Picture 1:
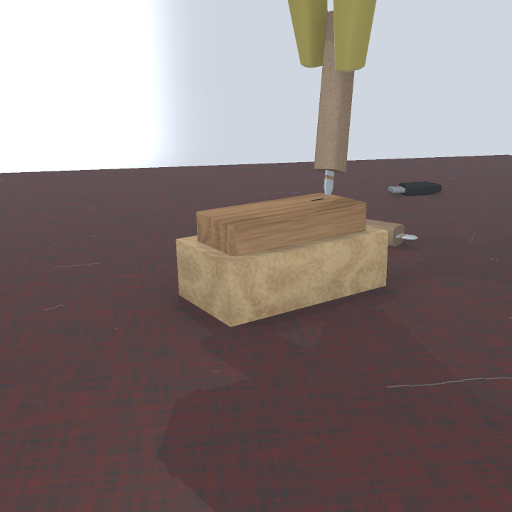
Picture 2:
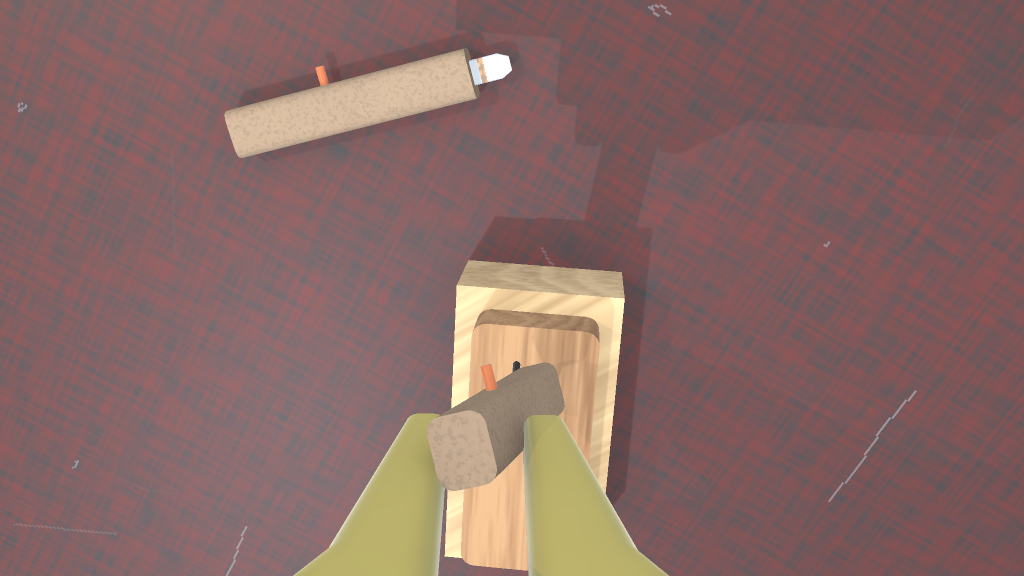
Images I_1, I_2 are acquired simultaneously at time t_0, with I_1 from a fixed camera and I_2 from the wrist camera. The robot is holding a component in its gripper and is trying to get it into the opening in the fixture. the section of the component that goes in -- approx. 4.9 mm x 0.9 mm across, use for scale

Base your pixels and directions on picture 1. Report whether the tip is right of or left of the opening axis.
Right

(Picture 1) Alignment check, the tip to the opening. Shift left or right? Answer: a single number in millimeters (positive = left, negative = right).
3.3

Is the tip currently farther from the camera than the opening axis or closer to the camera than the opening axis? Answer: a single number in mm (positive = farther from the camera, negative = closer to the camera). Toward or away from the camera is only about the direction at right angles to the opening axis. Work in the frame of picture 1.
-5.0

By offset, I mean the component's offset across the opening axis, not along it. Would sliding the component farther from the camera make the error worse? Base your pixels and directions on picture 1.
No

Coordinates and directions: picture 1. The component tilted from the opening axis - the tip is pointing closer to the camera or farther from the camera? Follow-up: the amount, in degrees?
16° closer

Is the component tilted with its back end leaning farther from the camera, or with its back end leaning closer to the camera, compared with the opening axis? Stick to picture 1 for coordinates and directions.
Farther

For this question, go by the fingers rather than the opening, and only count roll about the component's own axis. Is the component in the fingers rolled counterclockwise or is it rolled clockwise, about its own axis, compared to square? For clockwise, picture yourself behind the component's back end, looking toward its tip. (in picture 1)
Counterclockwise

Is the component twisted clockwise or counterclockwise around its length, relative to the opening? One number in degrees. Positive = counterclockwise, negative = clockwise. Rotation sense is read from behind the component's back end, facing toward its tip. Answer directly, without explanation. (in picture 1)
20

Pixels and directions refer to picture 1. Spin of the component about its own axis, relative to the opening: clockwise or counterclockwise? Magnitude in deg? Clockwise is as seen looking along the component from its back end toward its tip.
20° counterclockwise
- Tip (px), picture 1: (327, 195)
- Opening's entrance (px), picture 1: (317, 199)
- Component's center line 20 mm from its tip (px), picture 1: (333, 132)
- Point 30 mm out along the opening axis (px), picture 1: (318, 105)
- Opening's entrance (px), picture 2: (516, 374)
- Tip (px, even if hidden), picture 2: (547, 385)
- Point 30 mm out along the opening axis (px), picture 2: (501, 446)
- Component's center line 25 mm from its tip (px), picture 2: (517, 408)
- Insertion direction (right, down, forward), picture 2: [0.08, -0.29, 0.95]
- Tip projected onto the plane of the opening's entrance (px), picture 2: (547, 380)
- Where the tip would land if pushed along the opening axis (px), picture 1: (327, 202)

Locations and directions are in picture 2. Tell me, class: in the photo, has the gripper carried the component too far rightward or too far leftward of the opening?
It has carried it too far rightward.

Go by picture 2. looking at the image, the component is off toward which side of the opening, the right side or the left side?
the right side

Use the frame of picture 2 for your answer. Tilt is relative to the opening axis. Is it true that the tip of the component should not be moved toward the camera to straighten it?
No

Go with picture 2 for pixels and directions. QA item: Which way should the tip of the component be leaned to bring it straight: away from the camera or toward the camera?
The tip should be leaned 12° toward the camera.
